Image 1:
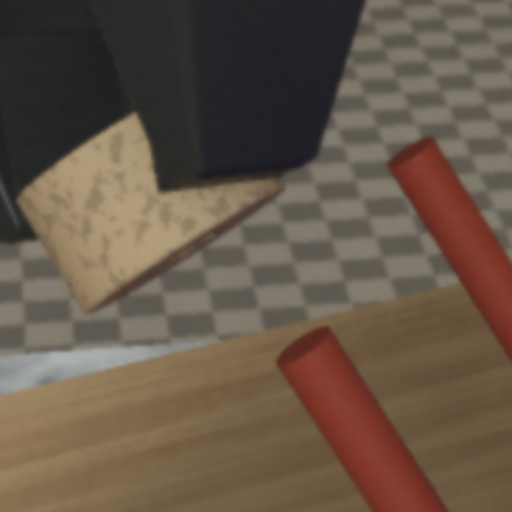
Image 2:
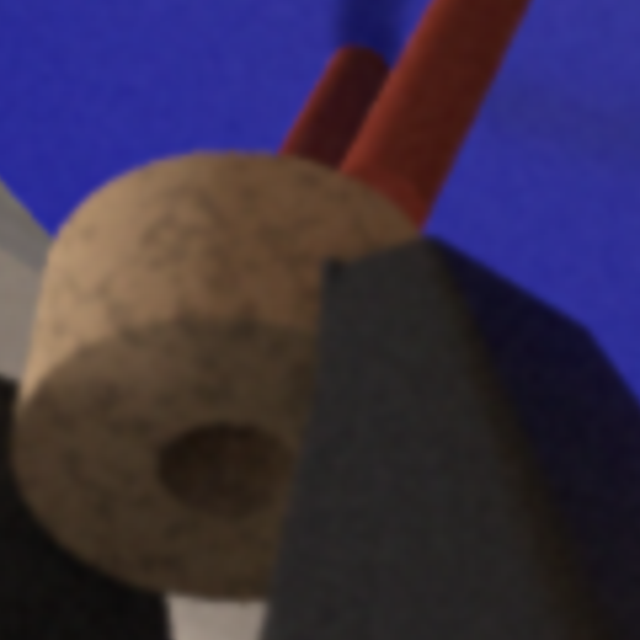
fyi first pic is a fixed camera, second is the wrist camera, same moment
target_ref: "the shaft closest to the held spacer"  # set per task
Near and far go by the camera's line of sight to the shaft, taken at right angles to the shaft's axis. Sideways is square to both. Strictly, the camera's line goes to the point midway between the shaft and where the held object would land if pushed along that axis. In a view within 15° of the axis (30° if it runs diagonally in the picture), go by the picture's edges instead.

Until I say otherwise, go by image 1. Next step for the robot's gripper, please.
Swing the held spacer's back end 16.2° nearer to the camera, pivoting on its leading end. Shift the held spacer 4 mm to the right and 3 mm further from the camera. Then push it straight on.
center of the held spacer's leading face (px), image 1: (187, 251)
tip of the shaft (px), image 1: (303, 345)
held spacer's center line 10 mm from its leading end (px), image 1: (131, 159)
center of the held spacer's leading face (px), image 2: (245, 301)
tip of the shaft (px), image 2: (378, 206)
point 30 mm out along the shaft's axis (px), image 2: (198, 572)
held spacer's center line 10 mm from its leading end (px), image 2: (231, 438)
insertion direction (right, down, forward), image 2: [0.29, -0.72, 0.64]
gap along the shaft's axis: 15 mm
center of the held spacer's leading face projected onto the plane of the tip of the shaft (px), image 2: (331, 143)
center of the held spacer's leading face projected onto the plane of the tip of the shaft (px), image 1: (270, 378)
